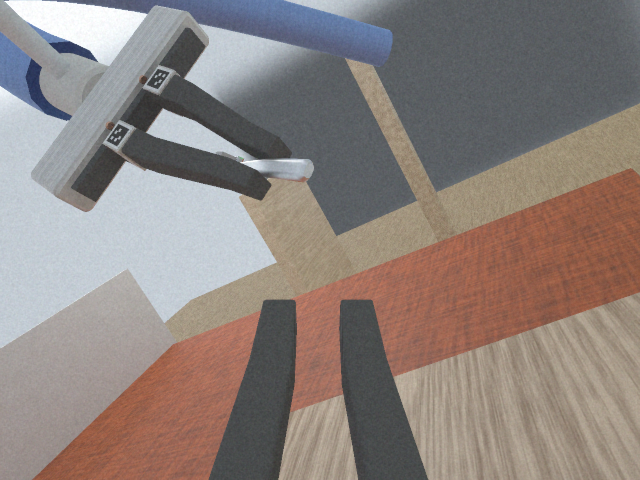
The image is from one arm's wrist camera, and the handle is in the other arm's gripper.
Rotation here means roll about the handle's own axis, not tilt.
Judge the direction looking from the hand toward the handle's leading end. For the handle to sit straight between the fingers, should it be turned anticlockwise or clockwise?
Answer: Anticlockwise
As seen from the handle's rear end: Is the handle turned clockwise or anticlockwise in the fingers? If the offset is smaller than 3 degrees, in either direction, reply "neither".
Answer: Clockwise
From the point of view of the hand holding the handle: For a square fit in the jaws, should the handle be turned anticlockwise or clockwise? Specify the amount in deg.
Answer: 13 degrees anticlockwise
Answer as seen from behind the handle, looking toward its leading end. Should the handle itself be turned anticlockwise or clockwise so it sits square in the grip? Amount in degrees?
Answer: 13 degrees anticlockwise
